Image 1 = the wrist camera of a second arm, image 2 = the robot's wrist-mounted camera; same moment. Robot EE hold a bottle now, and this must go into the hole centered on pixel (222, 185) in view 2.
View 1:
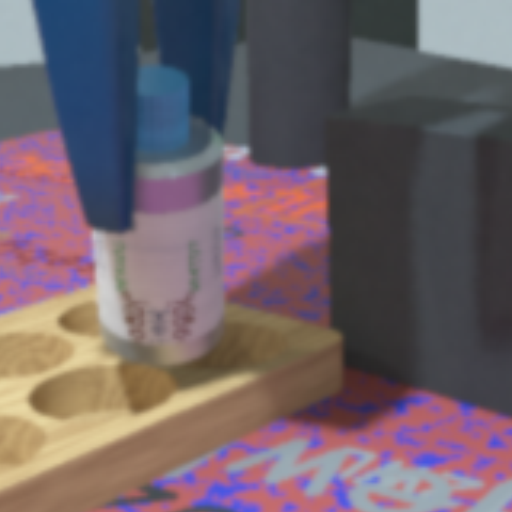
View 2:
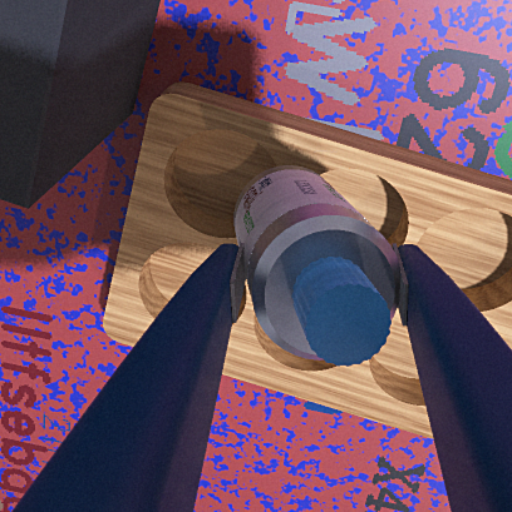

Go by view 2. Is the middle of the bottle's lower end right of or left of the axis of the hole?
Right
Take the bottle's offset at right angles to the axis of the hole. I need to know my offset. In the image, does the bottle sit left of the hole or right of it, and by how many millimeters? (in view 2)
Right of it, 18 mm
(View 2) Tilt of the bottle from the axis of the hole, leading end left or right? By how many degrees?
Left, 10 degrees
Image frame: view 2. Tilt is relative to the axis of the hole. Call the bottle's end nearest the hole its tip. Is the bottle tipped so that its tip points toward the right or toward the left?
Its tip points toward the left.
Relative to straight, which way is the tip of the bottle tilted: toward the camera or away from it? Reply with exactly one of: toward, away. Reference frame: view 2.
away
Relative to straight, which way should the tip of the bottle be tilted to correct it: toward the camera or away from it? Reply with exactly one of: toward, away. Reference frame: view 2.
toward
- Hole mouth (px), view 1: [219, 344]
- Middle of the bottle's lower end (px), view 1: [162, 334]
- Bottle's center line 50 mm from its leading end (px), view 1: [155, 132]
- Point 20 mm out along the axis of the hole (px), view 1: [214, 263]
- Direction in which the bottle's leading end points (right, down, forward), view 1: [-0.05, 0.80, 0.60]
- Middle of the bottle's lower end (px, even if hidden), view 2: [285, 215]
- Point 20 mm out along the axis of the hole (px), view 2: [207, 219]
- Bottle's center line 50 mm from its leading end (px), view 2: [331, 295]
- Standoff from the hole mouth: 8 mm
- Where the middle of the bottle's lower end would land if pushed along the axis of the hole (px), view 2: [287, 201]
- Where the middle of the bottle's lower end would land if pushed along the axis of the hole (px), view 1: [165, 368]
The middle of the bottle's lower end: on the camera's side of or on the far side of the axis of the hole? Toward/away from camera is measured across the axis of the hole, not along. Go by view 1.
Camera's side
